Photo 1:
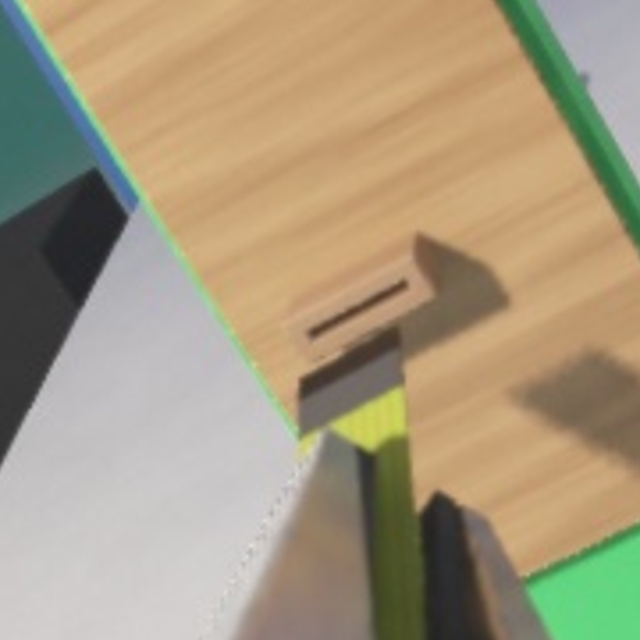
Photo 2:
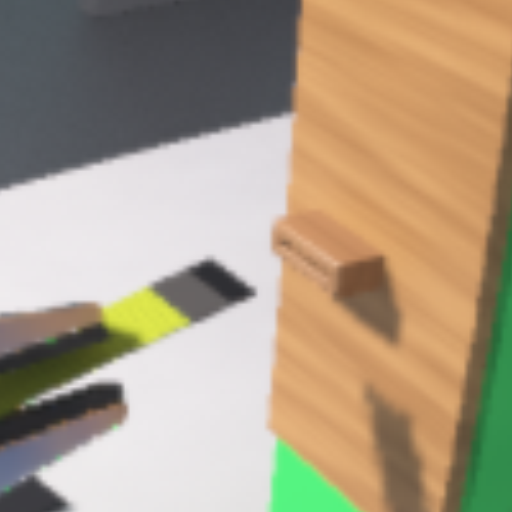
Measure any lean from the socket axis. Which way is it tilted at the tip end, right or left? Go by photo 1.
left
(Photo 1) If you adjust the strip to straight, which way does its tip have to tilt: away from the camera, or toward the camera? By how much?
Away from the camera, 8 degrees
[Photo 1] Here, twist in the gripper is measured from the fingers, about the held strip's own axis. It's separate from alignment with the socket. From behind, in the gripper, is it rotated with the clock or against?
with
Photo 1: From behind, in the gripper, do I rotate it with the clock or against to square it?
against
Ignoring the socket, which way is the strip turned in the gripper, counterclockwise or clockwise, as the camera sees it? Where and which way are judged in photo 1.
It's turned clockwise in the gripper.
